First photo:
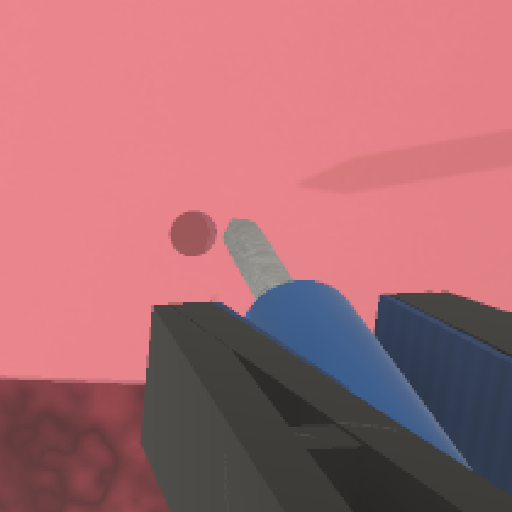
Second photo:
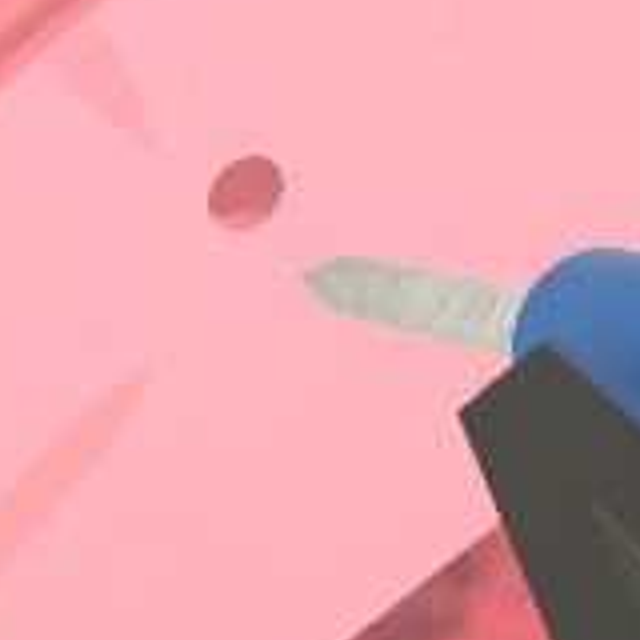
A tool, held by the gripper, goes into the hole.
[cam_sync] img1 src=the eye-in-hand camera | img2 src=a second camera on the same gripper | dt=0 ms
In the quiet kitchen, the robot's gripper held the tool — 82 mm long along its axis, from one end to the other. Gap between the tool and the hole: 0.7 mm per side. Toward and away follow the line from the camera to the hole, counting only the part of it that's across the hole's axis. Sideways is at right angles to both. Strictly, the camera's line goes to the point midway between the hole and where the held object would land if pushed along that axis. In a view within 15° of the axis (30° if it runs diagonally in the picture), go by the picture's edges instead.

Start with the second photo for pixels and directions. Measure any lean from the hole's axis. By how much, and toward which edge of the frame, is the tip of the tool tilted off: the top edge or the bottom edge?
11.9° toward the bottom edge
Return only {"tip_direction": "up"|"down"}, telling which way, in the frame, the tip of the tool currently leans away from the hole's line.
{"tip_direction": "down"}
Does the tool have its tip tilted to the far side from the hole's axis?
yes
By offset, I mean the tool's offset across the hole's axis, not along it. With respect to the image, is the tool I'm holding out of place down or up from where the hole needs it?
down
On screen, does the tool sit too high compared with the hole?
No
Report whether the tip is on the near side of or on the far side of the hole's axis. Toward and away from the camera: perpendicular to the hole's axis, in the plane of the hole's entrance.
far side
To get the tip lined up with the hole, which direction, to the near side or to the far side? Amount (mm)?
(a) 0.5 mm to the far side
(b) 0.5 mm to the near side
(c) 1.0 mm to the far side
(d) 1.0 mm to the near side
d
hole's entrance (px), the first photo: (193, 233)
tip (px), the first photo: (233, 220)
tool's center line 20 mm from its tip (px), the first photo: (272, 286)
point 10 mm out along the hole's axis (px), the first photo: (227, 232)
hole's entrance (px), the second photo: (245, 194)
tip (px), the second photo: (304, 276)
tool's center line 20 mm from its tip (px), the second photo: (481, 315)
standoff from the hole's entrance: 7.9 mm
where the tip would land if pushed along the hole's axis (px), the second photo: (239, 221)
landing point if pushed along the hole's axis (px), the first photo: (205, 222)
